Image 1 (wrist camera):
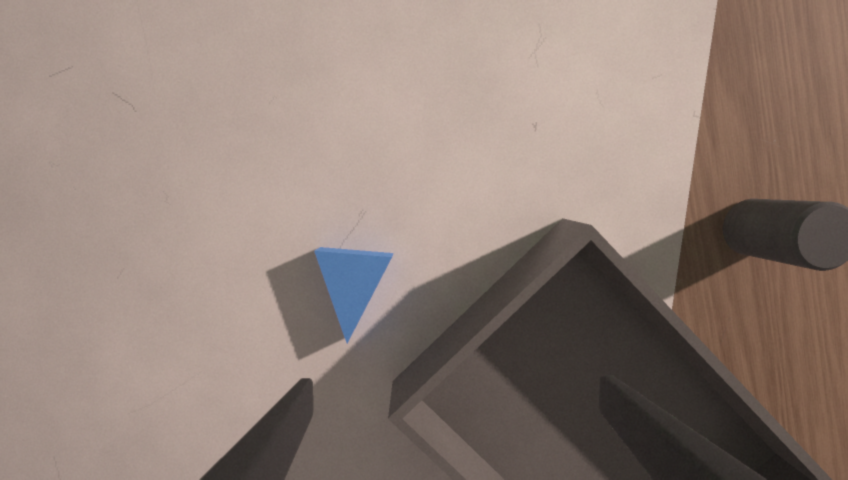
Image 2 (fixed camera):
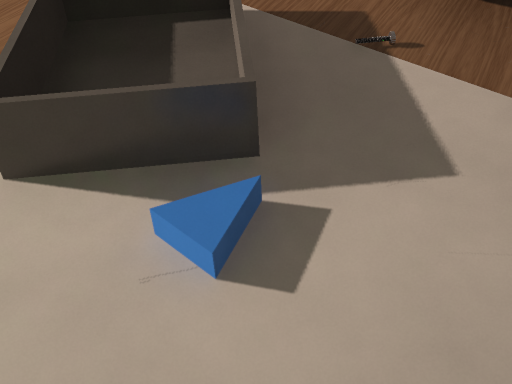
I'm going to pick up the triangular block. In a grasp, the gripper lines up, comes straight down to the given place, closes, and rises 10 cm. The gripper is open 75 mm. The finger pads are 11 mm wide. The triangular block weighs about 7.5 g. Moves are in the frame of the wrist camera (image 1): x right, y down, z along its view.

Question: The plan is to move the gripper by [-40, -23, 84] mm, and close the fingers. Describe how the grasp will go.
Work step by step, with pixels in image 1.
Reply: Open fingertips: [266, 279] and [437, 278]
Their height above the table: 8 mm
Way in: clear.
The fingers overlap it by 5 mm from their tips.
Width at the pads: 24 mm
Once gripped, the pads press on it about 25° from head-on.
Weight: about 7.5 g
Center of mass: [353, 281], 2 mm horizontally from the middle of where it's gripped
The pads can hold that.
Answer: It's held firmly, and lifts cleanly.

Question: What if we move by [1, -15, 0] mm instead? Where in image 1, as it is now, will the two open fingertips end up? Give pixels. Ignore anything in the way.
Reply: [318, 338] and [605, 335]

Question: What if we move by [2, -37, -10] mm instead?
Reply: [311, 253] and [623, 251]

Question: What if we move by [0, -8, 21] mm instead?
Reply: [329, 348] and [573, 345]

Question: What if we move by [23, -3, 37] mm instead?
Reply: [405, 350] and [625, 348]

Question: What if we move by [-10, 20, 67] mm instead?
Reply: [327, 390] and [513, 388]

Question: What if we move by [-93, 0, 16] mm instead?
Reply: [11, 377] and [267, 375]

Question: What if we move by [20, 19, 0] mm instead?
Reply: [389, 469] and [675, 465]
